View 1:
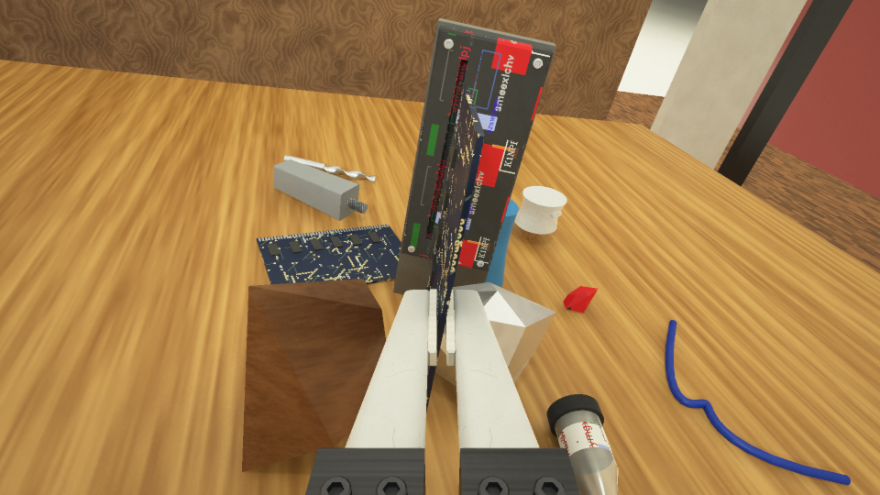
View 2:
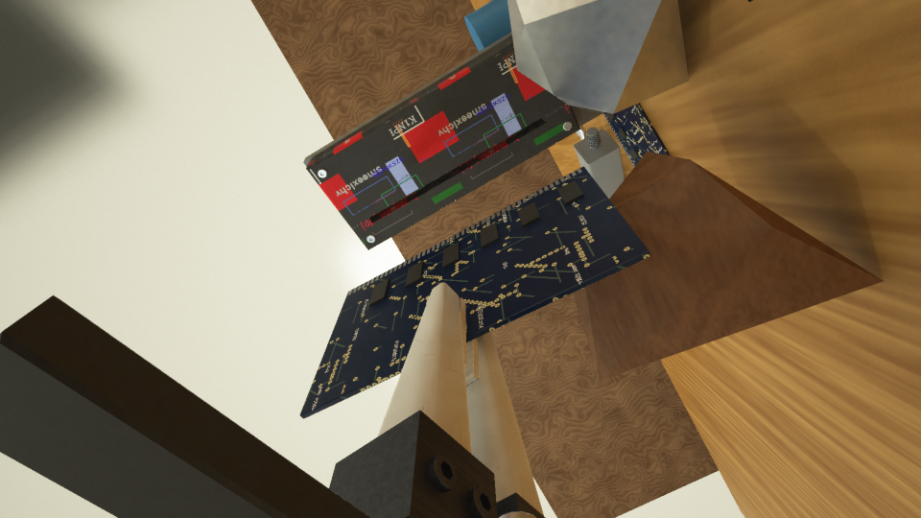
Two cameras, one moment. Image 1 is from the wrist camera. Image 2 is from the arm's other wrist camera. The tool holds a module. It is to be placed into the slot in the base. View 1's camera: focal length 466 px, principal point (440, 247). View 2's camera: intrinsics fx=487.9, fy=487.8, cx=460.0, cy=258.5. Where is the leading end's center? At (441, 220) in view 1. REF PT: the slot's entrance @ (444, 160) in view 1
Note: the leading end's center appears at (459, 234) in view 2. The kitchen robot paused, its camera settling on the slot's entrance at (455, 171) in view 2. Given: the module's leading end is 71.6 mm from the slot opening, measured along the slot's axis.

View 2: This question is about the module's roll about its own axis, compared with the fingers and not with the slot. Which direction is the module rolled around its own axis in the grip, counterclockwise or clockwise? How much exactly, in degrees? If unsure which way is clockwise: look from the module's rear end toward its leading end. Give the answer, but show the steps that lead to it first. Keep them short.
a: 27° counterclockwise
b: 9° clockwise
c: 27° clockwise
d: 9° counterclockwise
Across its leading end, its midline runs from (355, 289) to (577, 171)
Square in the fingers, that would run from (367, 303) to (566, 153)
So it's rolled about 9° clockwise
Answer: b

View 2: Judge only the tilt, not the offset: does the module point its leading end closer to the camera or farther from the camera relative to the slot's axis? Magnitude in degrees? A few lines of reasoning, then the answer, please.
Leading end at (459, 234)
30 mm back along its center line: (459, 276)
If it were straight, that would be at (473, 277)
The difference has a component of 5.2 px closer to the camera
At about 2.85 px/mm, that's 5.2 / 2.85 = 1.8 mm
Its rear end leans asin(1.8 / 30) = 3° that way, so its leading end points farther from the camera
Answer: 3° farther

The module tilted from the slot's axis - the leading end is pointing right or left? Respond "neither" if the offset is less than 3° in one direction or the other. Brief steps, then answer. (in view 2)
Leading end at (459, 234)
30 mm back along its center line: (459, 276)
If it were straight, that would be at (473, 277)
The difference has a component of 12.3 px left
At about 3.35 px/mm, that's 12.3 / 3.35 = 3.7 mm
Its rear end leans asin(3.7 / 30) = 7° that way, so its leading end points right
Answer: right

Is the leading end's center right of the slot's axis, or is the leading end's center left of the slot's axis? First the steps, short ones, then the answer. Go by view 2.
Leading end at (459, 234), slot at (455, 171)
Gap along the axis ≈ 71.6 mm
Pushed straight in, it lands at (439, 170)
Its miss has a component of 14.8 px left
Scale that way ≈ 2.08 px/mm
Offset = 14.8 / 2.08 = 7.1 mm
Answer: left

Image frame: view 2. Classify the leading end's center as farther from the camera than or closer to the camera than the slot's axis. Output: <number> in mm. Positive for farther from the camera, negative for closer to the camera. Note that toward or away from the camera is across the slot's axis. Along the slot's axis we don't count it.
-3.4

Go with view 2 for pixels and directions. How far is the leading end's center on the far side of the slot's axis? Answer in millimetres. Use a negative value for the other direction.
-3.4

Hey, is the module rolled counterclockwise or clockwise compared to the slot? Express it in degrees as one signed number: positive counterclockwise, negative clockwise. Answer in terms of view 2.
+1

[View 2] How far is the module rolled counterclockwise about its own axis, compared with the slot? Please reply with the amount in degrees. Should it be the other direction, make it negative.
+1
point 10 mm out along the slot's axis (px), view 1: (442, 167)
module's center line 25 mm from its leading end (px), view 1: (441, 252)
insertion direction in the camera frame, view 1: [0.10, -0.54, 0.84]
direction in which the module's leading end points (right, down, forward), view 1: [0.00, -0.46, 0.89]
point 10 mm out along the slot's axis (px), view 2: (458, 178)
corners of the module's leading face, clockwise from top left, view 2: (353, 288), (576, 169), (578, 173), (356, 291)
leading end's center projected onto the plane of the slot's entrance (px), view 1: (455, 150)

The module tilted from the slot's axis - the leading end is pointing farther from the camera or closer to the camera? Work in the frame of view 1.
farther

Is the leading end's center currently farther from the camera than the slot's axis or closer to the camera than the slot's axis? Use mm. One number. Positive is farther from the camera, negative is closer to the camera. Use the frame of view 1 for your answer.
-6.4

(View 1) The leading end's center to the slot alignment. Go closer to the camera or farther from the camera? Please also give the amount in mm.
6.4 mm farther
